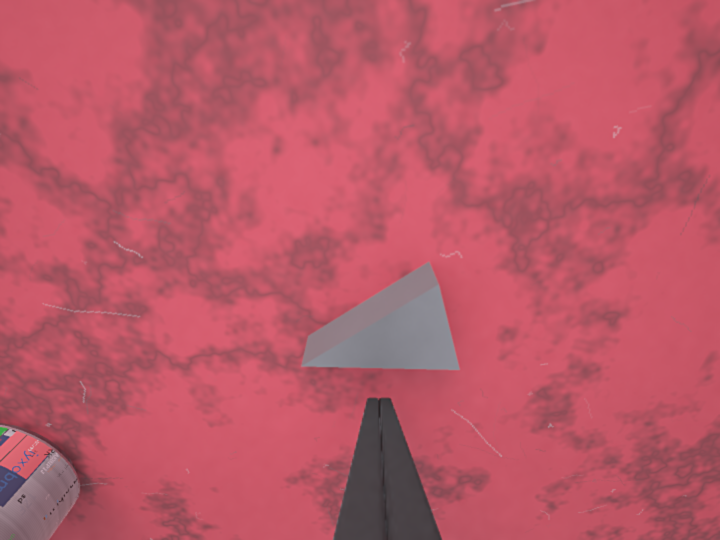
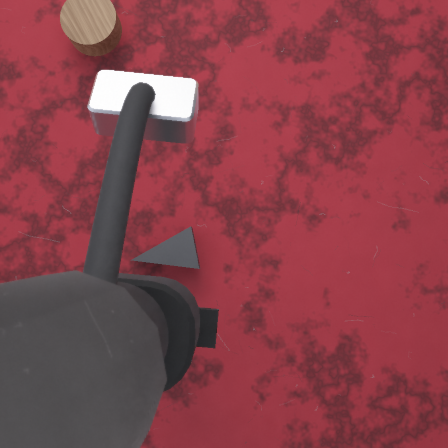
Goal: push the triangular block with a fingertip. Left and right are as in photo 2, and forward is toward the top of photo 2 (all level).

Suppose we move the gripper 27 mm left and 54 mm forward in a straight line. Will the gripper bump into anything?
Yes
